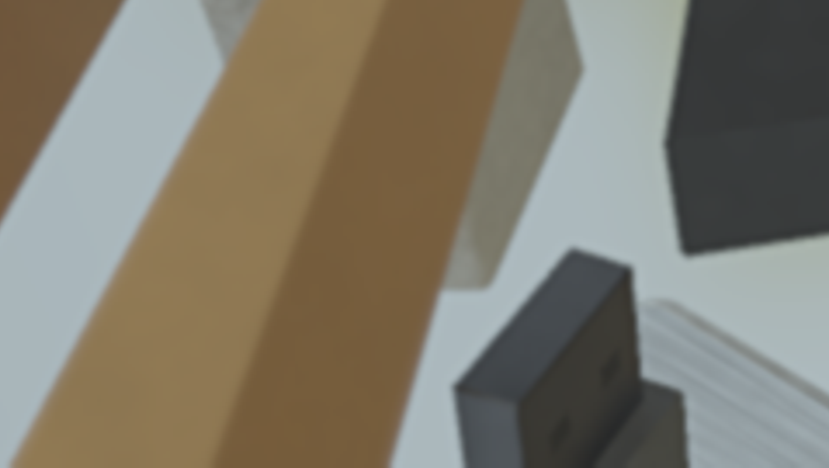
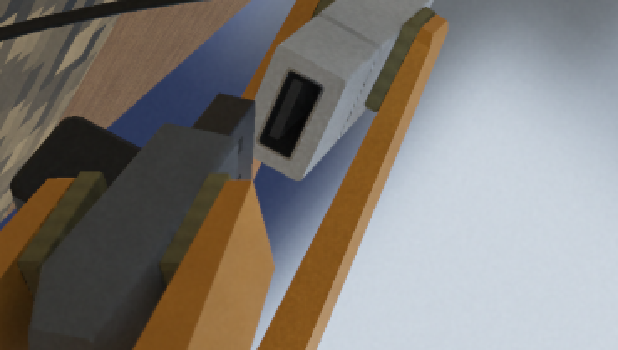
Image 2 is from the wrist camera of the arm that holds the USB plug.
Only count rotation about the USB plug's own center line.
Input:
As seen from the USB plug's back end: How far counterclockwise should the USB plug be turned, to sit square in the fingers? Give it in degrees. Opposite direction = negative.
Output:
13
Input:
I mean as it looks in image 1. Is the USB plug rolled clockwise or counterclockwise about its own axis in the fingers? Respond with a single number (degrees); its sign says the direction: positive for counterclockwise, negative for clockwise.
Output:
13
